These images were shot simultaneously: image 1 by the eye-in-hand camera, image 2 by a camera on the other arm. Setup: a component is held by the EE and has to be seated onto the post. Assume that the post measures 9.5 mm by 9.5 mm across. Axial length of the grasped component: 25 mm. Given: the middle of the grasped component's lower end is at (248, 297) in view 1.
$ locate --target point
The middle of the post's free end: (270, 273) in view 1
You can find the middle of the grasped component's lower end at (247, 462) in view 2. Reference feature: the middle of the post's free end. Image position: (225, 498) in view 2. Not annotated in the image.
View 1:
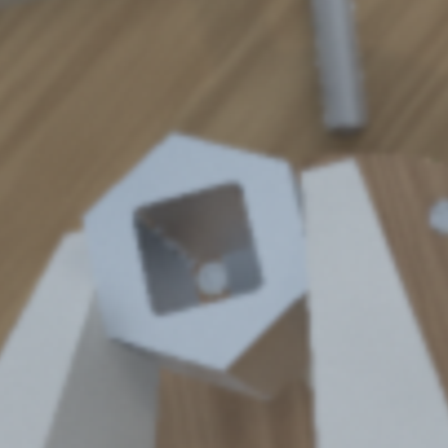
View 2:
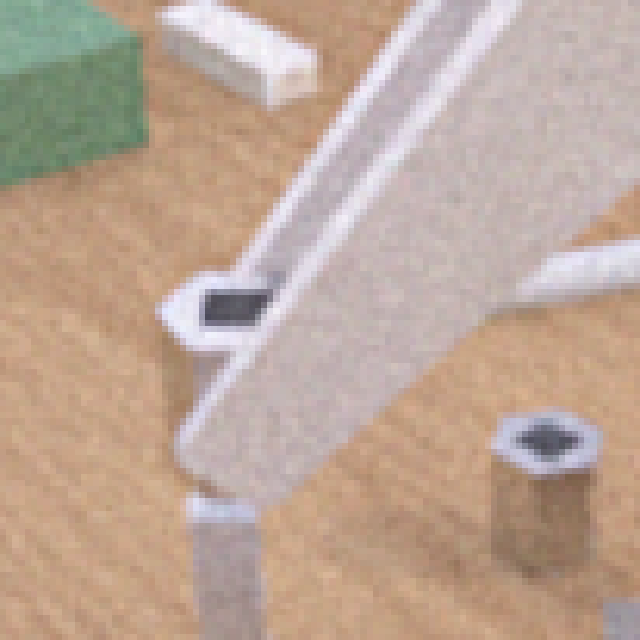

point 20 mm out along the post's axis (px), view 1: (237, 234)
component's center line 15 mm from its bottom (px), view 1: (219, 269)
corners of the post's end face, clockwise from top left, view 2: (193, 479), (260, 478), (258, 519), (188, 519)
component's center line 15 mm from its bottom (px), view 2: (241, 372)
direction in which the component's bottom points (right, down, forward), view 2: [0.10, 0.84, 0.53]
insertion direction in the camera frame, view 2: [0.10, 0.85, 0.52]
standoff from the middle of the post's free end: 7.5 mm
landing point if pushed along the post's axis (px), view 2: (249, 506)
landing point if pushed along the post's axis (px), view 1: (260, 309)

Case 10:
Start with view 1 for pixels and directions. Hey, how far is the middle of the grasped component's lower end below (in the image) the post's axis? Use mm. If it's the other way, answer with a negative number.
3.9

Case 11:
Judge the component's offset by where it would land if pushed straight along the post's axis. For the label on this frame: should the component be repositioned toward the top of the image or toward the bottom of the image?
Top

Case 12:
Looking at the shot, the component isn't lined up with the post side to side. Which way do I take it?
Right

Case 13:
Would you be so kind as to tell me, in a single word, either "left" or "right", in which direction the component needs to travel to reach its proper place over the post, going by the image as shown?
right

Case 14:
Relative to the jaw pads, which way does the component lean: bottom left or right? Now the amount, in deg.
0°

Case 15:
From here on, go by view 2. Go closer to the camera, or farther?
Farther.
